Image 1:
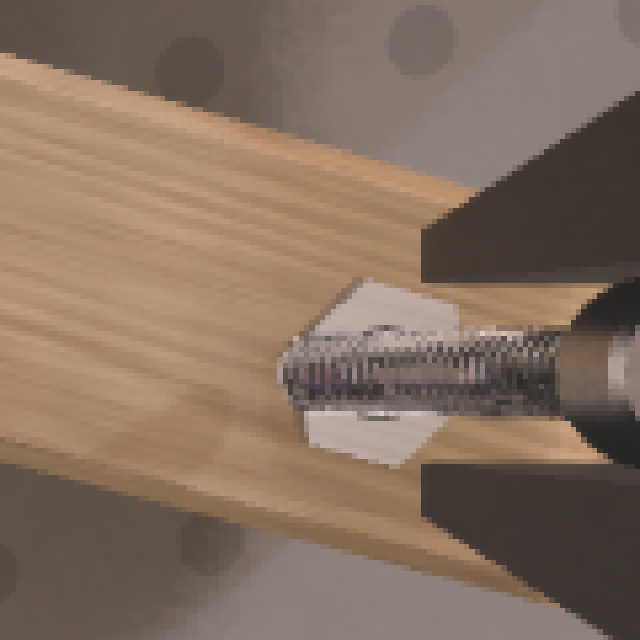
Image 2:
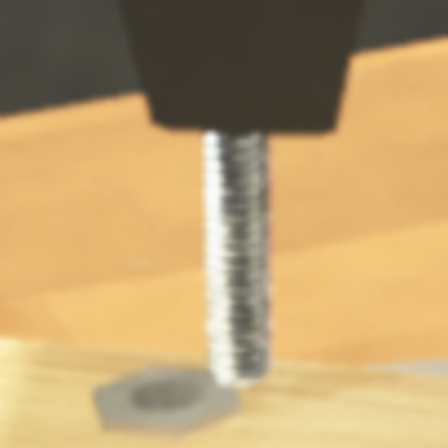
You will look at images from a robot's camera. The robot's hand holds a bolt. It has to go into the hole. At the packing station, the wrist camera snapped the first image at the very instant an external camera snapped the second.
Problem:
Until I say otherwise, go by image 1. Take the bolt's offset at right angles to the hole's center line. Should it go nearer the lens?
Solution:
No
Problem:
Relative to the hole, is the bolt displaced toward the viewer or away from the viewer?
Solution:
Toward the viewer
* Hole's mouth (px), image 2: [165, 395]
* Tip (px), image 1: [312, 373]
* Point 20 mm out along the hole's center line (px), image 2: [147, 198]
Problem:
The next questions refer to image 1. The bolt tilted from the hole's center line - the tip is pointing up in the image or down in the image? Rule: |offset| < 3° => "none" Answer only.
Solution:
Down
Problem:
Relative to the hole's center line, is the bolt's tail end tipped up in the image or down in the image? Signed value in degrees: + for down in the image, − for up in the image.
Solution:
-8
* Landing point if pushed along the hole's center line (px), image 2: [241, 395]
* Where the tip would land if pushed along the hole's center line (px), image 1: [293, 368]
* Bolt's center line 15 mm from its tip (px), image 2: [238, 234]
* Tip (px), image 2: [239, 371]
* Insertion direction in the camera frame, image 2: [0.10, 0.93, 0.35]
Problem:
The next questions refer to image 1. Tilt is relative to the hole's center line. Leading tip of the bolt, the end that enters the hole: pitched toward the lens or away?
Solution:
Away
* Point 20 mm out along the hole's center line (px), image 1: [564, 421]
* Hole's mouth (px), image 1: [382, 374]
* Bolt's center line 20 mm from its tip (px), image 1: [467, 373]
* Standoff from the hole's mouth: 2.5 mm
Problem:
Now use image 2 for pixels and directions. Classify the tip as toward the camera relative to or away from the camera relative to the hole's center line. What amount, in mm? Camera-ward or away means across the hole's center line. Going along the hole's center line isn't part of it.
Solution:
Toward, 1.6 mm
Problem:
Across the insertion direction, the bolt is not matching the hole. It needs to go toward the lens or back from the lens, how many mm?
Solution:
Back from the lens, 1.6 mm.
